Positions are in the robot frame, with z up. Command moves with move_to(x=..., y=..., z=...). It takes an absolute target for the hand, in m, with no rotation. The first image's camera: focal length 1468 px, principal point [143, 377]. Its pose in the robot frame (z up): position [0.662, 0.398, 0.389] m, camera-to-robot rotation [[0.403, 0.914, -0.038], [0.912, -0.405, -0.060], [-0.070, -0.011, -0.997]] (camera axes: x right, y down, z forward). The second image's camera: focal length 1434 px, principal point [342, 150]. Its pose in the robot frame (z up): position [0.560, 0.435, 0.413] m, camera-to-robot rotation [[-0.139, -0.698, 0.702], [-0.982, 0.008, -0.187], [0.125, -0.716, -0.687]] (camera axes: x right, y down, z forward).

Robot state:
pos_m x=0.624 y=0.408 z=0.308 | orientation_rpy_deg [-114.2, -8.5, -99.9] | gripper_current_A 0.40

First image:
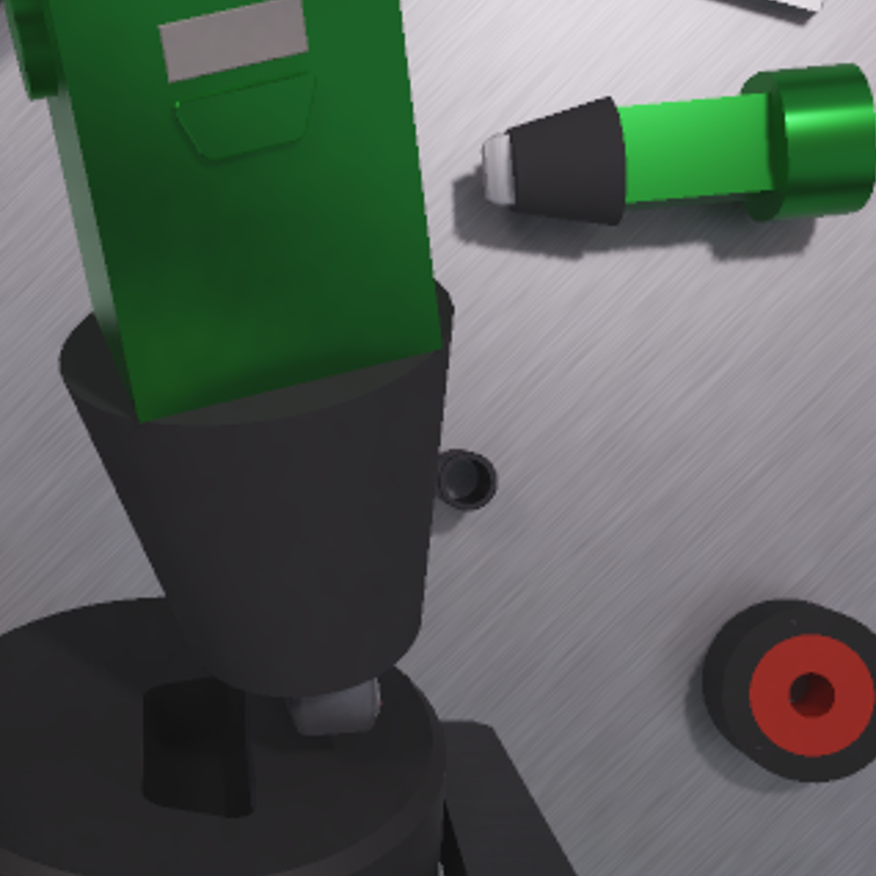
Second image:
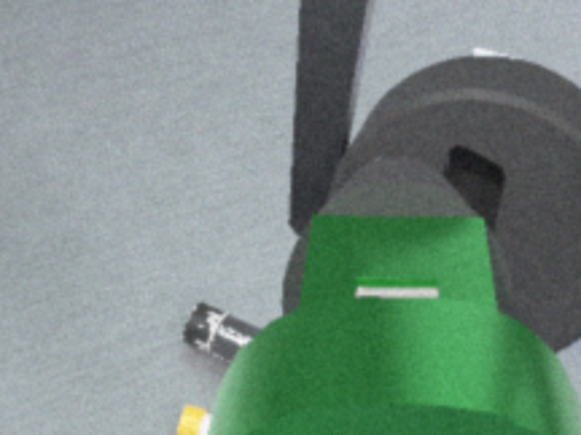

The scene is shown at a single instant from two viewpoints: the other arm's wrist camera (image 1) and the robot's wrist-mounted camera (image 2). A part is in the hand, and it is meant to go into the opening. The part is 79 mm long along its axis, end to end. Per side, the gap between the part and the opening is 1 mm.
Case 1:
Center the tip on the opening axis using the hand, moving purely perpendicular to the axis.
move_to(x=0.621, y=0.400, z=0.308)
